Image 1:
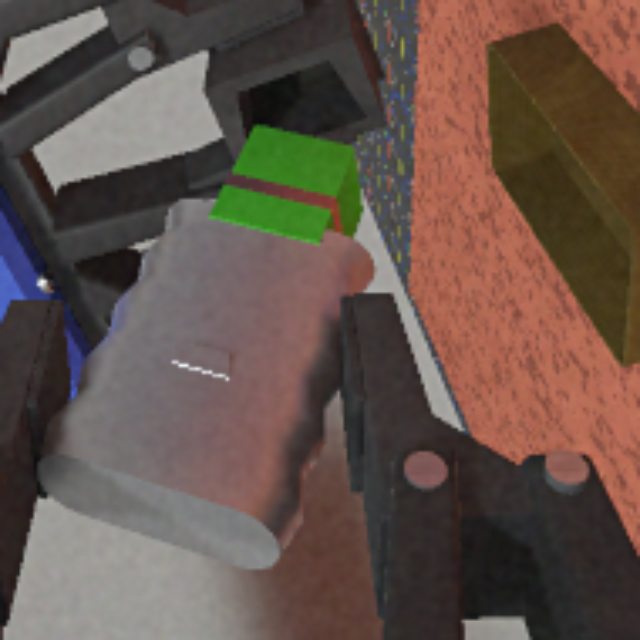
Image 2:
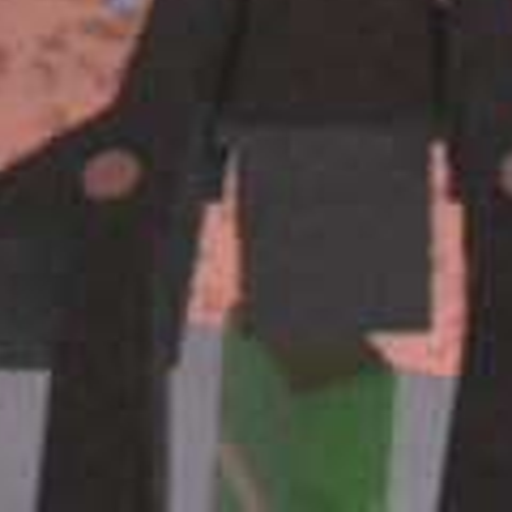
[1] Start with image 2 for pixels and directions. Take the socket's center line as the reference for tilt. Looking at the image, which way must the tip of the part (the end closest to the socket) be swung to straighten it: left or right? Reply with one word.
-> left
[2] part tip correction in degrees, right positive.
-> -6
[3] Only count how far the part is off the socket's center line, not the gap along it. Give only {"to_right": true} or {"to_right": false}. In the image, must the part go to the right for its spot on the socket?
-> {"to_right": true}
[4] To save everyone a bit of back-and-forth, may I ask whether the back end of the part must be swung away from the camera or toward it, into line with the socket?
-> Away
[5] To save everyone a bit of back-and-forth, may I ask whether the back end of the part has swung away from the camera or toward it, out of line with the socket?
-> Toward
